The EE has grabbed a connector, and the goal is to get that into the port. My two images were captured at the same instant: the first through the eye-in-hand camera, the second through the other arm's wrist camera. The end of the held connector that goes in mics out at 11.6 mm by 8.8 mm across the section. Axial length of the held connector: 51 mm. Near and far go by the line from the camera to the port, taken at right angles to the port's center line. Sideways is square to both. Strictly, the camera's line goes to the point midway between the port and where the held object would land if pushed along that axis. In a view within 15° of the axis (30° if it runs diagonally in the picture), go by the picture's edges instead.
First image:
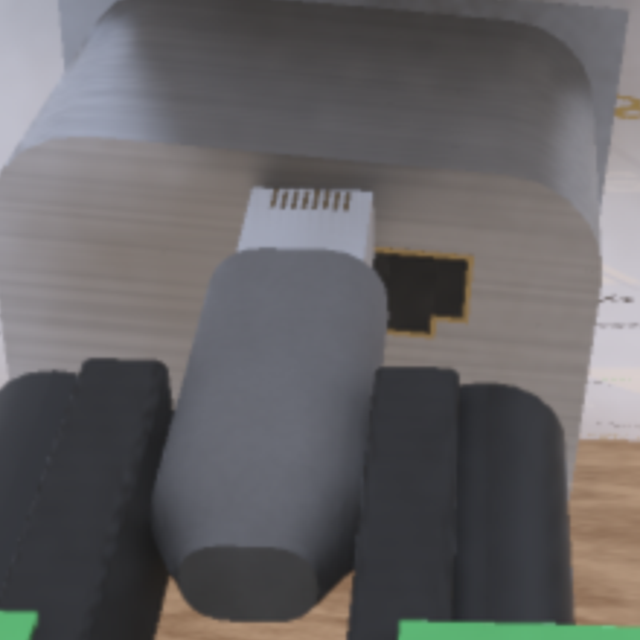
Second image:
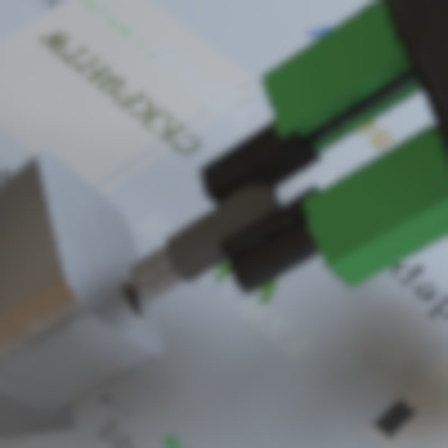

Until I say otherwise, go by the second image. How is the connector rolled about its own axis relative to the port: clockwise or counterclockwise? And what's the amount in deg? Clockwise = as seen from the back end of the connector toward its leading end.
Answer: counterclockwise, 3°
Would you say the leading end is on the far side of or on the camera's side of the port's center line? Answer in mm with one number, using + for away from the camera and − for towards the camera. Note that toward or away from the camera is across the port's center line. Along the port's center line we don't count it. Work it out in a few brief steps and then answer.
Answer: The second image: leading end at x=139, y=283, port at x=133, y=299
The first image: leading end at x=314, y=218, port at x=407, y=284
Let g be the gap along the axis, d the offset away from the second image's camera, and s the offset downward in the second image
s ≈ -3.2 mm
In the second image it looks 4.3 mm out along the axis: 0.94 g + 0.35 d = 4.3
In the first image it looks -5.0 mm out along the axis: 0.51 g - 0.63 d - 0.58 s = -5.0
Solving: g = 0.4 mm, d = 11.2 mm
Final answer: 11.2
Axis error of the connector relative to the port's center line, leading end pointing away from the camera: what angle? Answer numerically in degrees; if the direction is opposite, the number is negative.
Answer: 3
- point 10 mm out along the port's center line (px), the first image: x=399, y=337
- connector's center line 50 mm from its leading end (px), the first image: x=250, y=571
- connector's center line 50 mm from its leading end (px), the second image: x=273, y=202
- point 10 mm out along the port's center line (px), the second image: x=159, y=283
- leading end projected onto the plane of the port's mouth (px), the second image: x=138, y=284
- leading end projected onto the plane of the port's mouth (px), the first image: x=315, y=216
